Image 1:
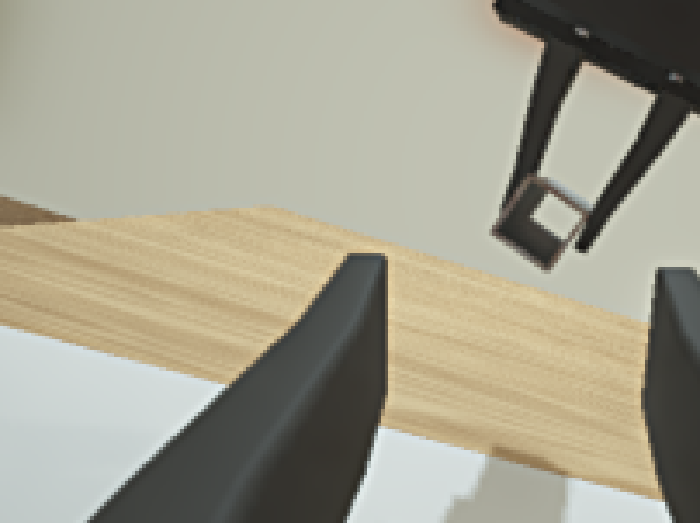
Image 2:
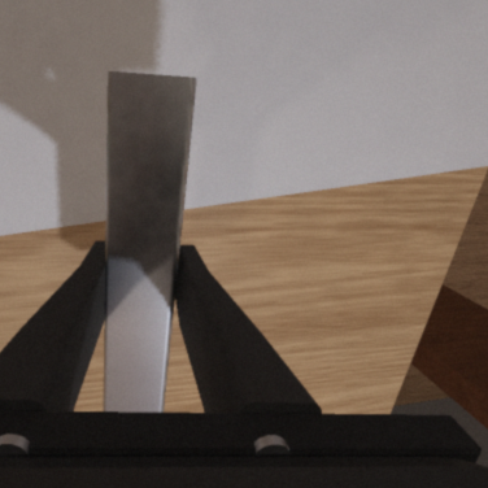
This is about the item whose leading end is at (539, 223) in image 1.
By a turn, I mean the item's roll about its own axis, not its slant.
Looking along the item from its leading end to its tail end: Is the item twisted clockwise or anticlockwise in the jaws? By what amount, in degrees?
Clockwise, 9°
